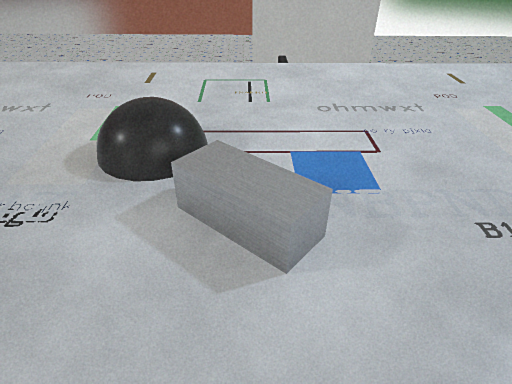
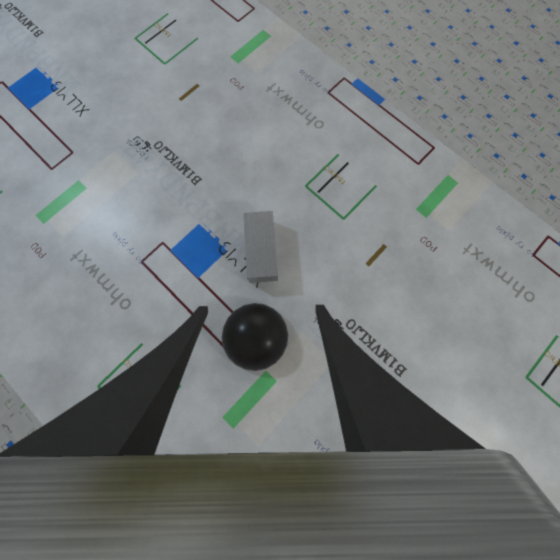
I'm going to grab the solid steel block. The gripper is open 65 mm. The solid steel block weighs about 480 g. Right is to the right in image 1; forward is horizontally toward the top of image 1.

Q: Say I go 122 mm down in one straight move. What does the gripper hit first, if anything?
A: The dome
